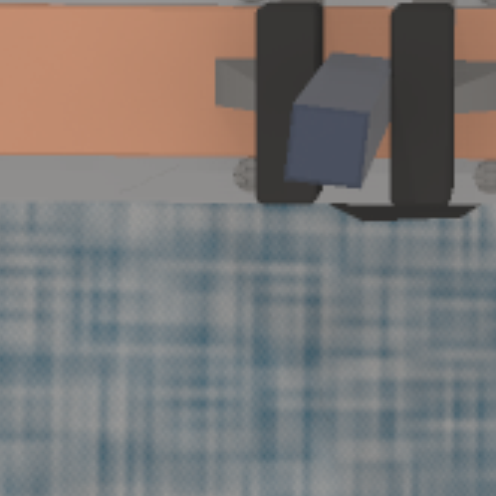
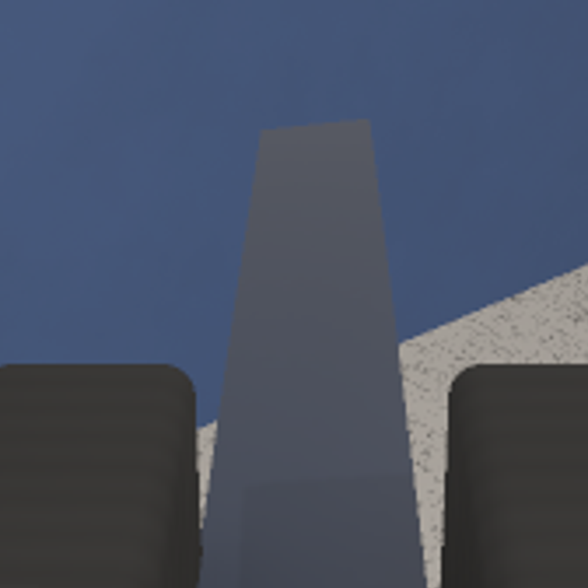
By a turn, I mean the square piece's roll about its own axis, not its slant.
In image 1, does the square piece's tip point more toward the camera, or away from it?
Toward

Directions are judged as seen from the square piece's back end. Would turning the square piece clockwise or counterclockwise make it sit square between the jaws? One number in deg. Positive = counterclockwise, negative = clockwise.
-6
